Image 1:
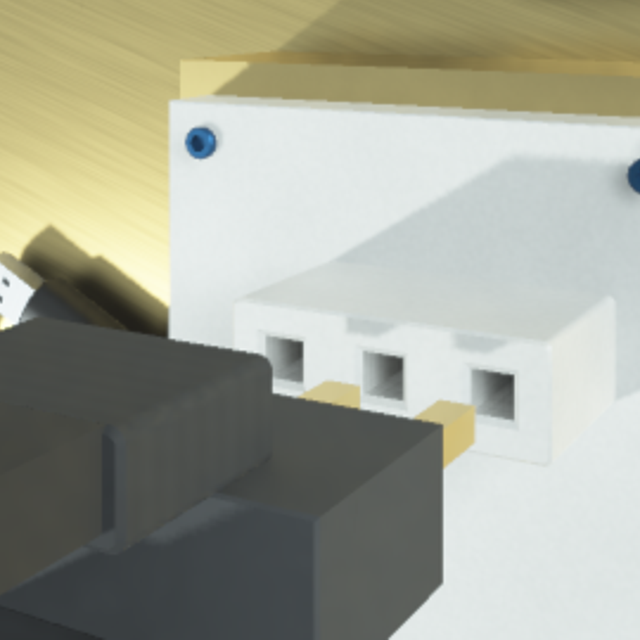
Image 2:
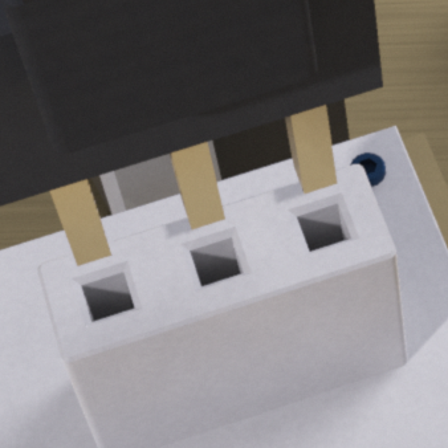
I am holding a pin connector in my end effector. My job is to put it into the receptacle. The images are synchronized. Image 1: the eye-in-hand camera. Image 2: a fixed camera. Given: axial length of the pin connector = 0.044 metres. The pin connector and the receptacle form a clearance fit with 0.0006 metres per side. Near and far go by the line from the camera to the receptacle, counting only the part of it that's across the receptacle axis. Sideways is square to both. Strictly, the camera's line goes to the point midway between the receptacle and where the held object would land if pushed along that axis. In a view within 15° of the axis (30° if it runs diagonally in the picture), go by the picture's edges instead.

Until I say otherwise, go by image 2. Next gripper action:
It's lined up and straight, so push it straight in.
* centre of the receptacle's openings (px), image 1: [380, 377]
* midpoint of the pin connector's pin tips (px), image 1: [343, 400]
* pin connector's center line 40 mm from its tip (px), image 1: [125, 532]
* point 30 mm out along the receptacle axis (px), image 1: [247, 458]
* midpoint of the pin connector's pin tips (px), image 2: [203, 210]
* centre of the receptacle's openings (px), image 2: [215, 258]
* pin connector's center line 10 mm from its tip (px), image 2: [190, 156]
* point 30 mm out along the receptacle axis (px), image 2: [174, 95]
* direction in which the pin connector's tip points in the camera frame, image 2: [0.06, 0.58, 0.81]
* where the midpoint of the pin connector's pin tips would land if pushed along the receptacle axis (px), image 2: [215, 258]
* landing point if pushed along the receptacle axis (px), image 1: [380, 377]
